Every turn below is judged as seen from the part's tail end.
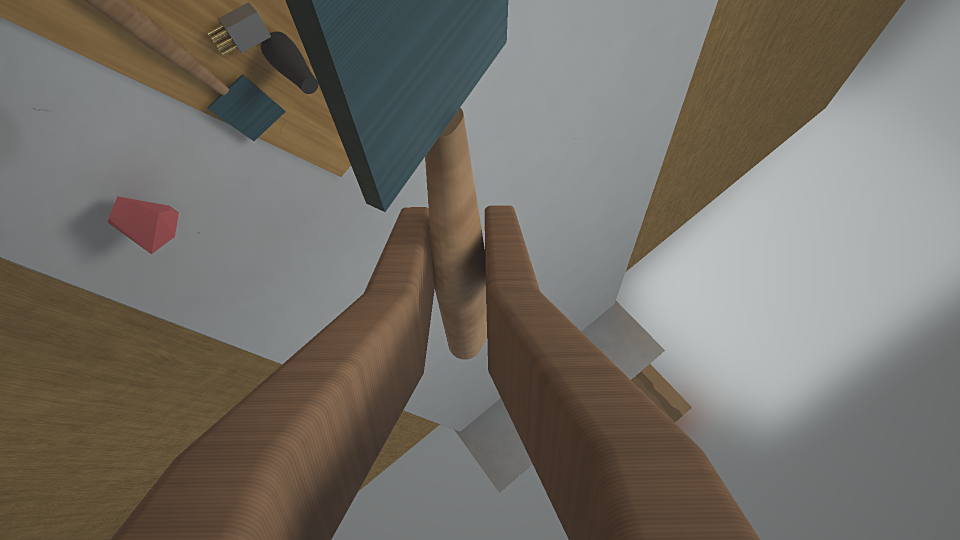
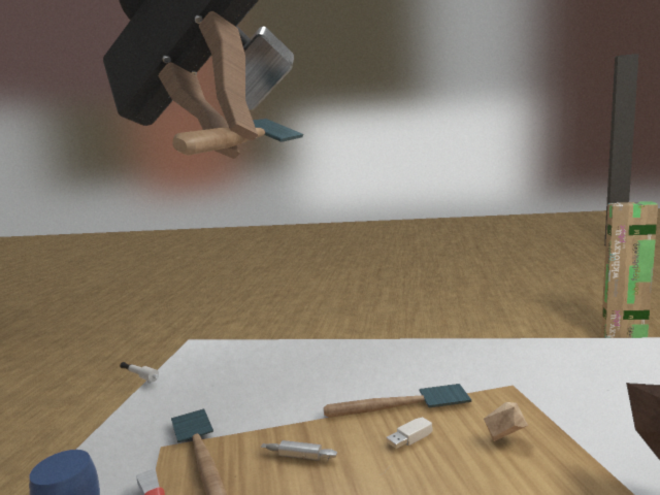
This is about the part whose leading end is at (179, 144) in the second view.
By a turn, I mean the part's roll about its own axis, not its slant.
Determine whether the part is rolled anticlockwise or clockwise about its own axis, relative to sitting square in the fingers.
clockwise
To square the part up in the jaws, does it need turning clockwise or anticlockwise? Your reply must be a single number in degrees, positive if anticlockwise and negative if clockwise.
29
